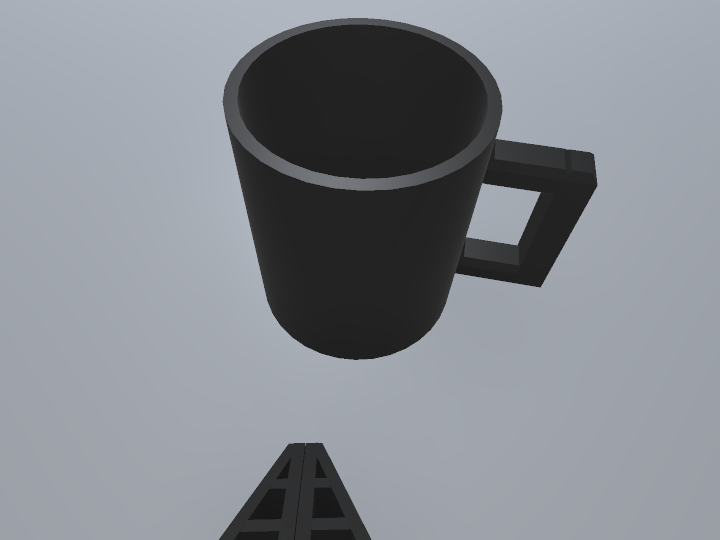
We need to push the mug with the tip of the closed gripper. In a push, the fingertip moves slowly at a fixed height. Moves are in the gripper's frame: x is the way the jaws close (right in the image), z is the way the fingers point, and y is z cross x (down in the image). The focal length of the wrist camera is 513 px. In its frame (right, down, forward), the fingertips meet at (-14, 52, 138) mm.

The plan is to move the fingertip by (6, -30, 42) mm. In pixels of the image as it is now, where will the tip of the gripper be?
(330, 299)

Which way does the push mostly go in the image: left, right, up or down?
up

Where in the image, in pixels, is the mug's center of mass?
(378, 217)

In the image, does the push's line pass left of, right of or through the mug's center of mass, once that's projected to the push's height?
Left of it

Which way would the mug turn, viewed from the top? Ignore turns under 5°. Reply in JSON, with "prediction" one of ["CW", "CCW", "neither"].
{"prediction": "CW"}
